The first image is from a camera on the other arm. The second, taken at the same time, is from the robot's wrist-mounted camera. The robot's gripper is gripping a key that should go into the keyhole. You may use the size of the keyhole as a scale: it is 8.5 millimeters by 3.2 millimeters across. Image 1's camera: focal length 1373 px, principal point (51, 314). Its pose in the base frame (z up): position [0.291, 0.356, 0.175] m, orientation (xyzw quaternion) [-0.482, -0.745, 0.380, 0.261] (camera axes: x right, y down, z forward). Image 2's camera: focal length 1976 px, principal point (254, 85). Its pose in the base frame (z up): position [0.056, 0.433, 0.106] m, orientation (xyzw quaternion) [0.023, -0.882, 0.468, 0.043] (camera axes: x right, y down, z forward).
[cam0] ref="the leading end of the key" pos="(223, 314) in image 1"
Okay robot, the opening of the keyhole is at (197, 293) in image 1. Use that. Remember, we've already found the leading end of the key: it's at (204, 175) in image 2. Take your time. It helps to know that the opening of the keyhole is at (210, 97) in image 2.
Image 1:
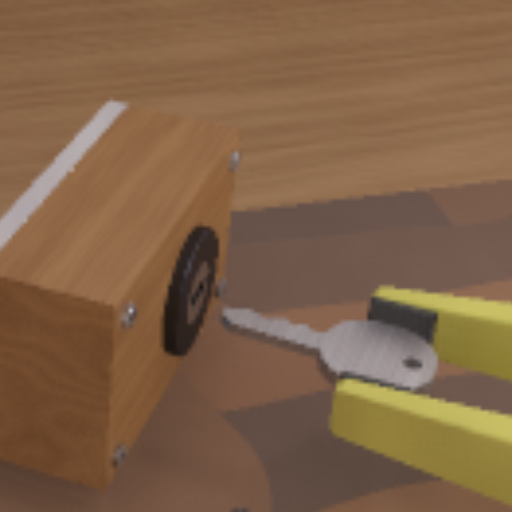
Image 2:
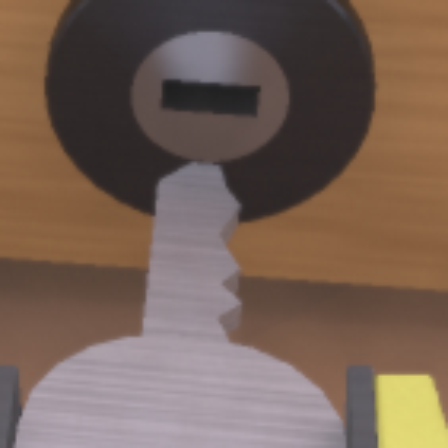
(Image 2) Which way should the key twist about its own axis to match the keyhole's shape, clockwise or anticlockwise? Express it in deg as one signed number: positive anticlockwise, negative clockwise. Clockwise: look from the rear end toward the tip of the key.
+1
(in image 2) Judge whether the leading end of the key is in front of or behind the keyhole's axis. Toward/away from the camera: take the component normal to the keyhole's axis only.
behind
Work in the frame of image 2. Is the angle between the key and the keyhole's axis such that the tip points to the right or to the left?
right
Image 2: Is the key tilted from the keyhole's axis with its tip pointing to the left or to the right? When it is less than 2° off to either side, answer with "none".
none
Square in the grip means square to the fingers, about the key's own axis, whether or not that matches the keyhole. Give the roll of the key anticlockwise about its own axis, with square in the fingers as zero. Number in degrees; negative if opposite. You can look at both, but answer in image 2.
-6
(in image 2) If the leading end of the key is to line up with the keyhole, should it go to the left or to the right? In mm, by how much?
0 mm
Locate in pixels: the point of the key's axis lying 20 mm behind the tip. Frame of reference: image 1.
(311, 341)
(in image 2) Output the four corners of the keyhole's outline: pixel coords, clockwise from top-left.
(163, 78), (260, 86), (256, 116), (160, 109)
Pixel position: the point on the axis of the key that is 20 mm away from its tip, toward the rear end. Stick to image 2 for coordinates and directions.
(192, 334)
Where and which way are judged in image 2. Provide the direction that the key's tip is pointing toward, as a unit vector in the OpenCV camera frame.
[0.03, -0.58, 0.81]
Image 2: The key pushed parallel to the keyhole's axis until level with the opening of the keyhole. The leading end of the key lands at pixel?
(206, 133)
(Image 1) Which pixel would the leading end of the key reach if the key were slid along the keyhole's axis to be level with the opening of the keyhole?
(196, 307)
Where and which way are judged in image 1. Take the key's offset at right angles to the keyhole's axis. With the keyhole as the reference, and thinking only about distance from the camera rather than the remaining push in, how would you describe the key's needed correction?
Closer to the camera
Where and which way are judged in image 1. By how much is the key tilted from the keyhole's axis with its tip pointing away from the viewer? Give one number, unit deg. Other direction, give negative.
0
